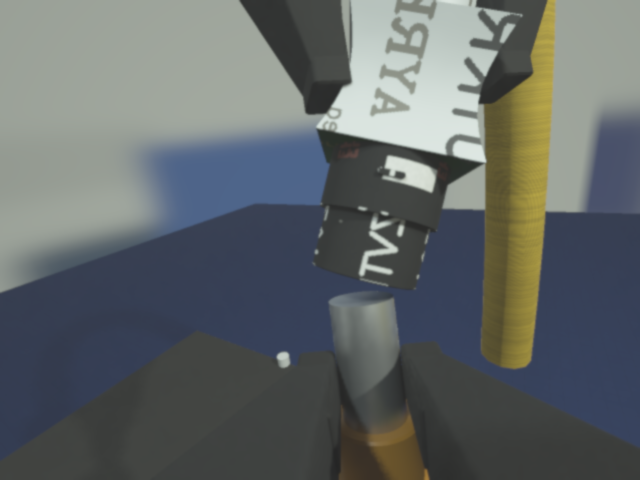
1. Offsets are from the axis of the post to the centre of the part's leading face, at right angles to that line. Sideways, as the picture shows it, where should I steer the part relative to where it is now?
Further left

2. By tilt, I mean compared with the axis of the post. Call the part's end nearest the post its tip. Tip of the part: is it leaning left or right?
Left.

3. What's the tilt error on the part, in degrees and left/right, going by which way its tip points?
21° left

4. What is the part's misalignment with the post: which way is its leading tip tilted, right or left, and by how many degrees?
Left, 21 degrees

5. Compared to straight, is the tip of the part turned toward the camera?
Yes

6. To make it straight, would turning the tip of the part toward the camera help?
No

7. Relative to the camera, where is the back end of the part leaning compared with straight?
Away from the camera

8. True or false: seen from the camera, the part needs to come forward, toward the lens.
True
